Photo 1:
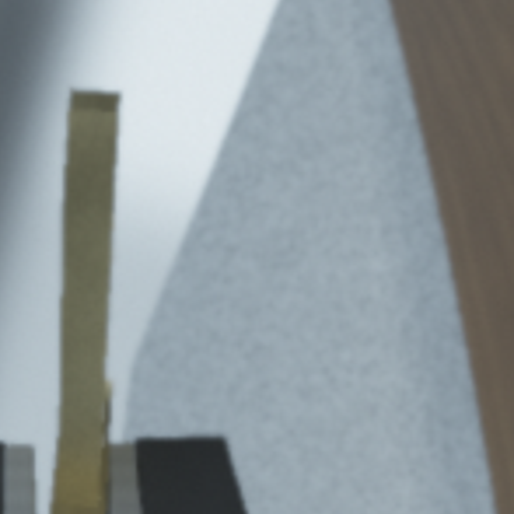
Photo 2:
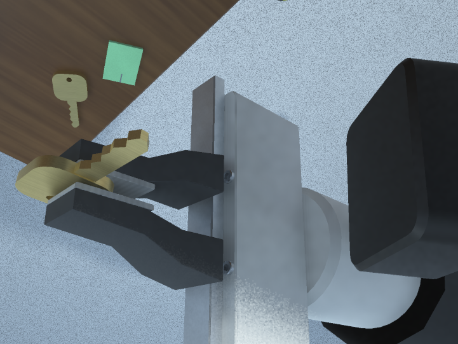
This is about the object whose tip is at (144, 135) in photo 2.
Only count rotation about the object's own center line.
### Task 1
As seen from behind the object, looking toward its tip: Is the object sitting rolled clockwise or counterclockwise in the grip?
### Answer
Counterclockwise
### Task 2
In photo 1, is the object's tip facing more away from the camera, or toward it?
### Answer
Toward
